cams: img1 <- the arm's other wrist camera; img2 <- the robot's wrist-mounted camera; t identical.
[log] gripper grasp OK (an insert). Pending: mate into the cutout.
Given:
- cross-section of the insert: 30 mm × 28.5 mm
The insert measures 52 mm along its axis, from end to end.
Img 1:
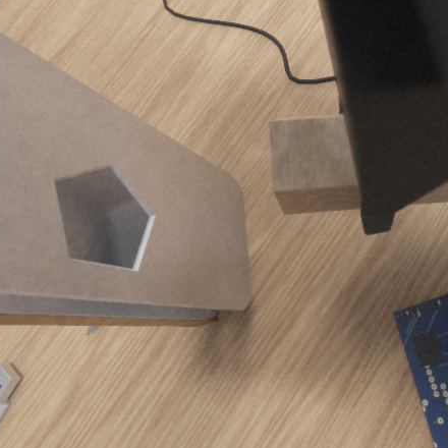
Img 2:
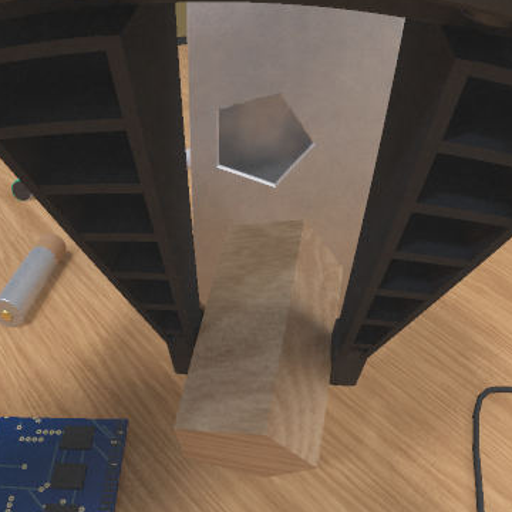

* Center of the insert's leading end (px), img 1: (278, 163)
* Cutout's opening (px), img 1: (110, 216)
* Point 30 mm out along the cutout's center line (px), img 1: (204, 184)
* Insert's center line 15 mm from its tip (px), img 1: (329, 159)
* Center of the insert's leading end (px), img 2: (280, 257)
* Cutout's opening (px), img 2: (260, 140)
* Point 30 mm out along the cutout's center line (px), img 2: (254, 178)
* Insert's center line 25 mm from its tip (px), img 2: (263, 343)
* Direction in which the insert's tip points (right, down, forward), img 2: [0.18, -0.89, 0.42]
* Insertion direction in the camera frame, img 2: [0.06, -0.73, 0.68]
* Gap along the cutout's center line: 44.4 mm
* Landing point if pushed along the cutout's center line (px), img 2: (284, 185)
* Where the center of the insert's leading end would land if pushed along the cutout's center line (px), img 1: (153, 205)

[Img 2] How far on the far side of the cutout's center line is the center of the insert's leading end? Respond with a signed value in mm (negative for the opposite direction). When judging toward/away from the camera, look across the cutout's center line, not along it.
14.7

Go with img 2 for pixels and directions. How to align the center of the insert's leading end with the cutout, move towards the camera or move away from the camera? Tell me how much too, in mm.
14.7 mm towards

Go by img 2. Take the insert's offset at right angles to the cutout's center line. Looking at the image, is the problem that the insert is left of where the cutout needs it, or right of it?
It's right of it.

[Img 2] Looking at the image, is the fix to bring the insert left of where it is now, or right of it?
The fix is to bring it left.

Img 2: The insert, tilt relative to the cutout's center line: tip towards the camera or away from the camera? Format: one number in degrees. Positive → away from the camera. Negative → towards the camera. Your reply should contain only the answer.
-18

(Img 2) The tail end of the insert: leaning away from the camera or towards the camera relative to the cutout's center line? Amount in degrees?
18° away

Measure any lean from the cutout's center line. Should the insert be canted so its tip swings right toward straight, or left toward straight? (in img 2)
Left
